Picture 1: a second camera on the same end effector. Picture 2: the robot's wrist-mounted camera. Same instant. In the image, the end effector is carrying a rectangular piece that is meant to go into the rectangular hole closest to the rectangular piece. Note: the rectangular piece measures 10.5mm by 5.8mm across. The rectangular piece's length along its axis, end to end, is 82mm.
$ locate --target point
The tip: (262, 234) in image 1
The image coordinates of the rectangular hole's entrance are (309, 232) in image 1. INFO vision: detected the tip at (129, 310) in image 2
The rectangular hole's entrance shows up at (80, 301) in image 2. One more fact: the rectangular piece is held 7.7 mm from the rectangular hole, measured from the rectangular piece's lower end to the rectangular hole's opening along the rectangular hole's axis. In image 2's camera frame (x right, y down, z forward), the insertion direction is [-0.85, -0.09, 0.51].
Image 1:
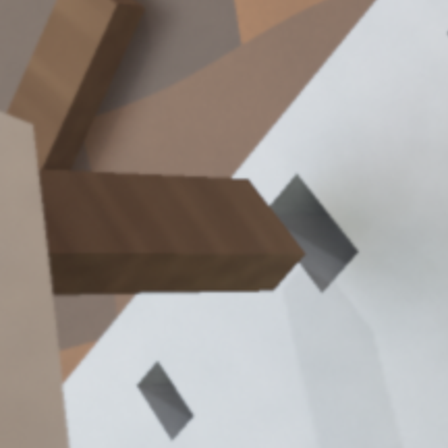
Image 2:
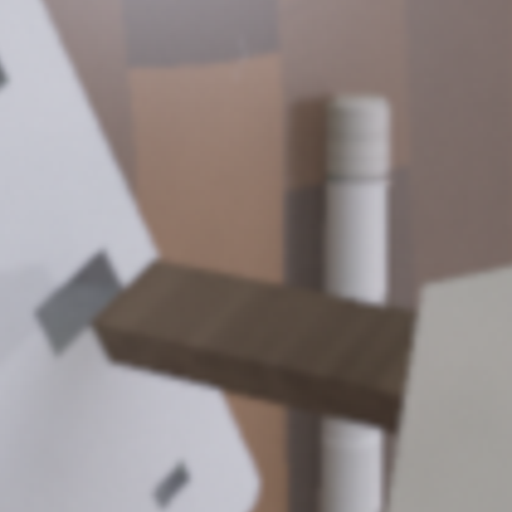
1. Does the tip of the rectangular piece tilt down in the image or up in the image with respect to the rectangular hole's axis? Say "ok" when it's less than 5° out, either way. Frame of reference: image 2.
ok
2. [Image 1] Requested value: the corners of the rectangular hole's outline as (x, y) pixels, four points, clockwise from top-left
(296, 172), (359, 251), (322, 293), (262, 214)
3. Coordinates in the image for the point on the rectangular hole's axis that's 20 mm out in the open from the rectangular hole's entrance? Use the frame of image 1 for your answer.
(187, 231)
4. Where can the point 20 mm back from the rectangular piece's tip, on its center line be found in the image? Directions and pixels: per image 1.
(134, 232)
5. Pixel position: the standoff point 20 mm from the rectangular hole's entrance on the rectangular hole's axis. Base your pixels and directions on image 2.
(216, 331)
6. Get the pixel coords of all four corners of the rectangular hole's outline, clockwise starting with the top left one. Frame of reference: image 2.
(32, 311), (103, 245), (125, 291), (56, 358)
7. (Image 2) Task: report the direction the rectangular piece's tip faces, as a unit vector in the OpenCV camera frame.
[-0.86, -0.09, 0.51]
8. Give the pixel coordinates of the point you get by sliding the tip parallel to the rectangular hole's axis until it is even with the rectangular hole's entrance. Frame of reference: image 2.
(79, 298)
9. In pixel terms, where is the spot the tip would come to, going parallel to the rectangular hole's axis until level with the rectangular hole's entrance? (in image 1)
(307, 235)
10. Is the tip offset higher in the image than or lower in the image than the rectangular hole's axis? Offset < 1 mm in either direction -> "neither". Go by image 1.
neither
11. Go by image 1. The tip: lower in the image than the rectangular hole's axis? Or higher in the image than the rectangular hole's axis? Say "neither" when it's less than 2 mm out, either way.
neither
